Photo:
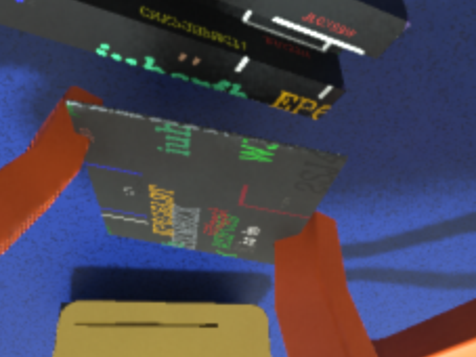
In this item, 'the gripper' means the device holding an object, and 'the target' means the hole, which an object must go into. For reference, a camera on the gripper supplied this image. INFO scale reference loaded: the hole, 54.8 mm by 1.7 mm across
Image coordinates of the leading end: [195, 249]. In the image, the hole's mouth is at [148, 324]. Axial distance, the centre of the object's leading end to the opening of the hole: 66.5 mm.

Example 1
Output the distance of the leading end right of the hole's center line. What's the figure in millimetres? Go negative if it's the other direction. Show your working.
Leading end at [195, 249], hole at [148, 324]
Gap along the axis ≈ 66.5 mm
Pushed straight in, it lands at [162, 326]
Its miss has a component of 14.0 px right
Scale that way ≈ 2.57 px/mm
Offset = 14.0 / 2.57 = 5.4 mm
Answer: 5.4
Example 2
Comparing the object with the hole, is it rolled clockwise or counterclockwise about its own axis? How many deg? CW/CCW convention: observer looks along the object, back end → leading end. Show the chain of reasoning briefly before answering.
Across its leading end, its midline runs from [113, 233] to [275, 263]
Matched to the hole, that would run from [110, 249] to [276, 248]
So it's rolled about 11° clockwise
Answer: Clockwise, 11 degrees
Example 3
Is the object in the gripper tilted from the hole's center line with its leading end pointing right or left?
Right
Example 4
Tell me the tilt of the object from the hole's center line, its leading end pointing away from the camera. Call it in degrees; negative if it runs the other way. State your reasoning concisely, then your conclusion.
If it were straight, the object would be seen about 28° from end-on
It's seen about 15° from end-on
Its back end leans 28 - 15 = 13° towards the camera, so its leading end points away from the camera
Answer: 13
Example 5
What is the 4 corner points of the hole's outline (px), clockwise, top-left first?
[76, 321], [215, 323], [216, 327], [75, 325]
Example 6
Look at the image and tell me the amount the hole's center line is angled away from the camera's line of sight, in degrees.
21 degrees
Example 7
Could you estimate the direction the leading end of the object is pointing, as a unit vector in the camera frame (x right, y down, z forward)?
[-0.17, 0.50, 0.85]
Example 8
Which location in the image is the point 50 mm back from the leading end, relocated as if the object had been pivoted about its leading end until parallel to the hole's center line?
[232, 159]
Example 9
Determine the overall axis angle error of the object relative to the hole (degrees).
15 degrees
